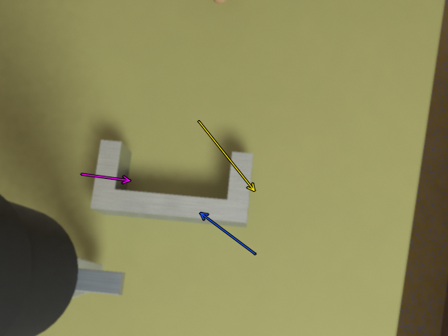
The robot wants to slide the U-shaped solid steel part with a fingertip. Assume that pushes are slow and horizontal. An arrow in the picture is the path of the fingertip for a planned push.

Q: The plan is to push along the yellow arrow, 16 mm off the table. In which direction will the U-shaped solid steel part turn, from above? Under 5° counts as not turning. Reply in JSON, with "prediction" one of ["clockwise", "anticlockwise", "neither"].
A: {"prediction": "clockwise"}
